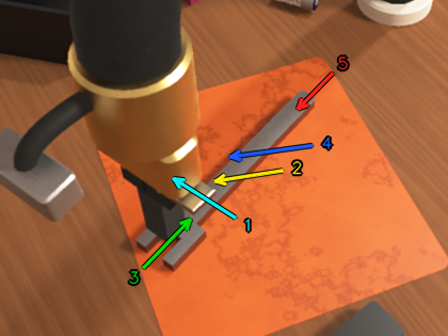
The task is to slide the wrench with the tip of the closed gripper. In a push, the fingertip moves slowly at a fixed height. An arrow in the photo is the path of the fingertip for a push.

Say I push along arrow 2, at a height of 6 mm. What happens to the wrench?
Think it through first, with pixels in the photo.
The push goes from [282, 170] to [216, 181].
In the photo, it goes mostly left.
The center of mass is at [230, 178].
The push's line passes through the center of mass.
Pushing left, through the center of mass, slides it with almost no turn.
Answer: It slides along with almost no turn.
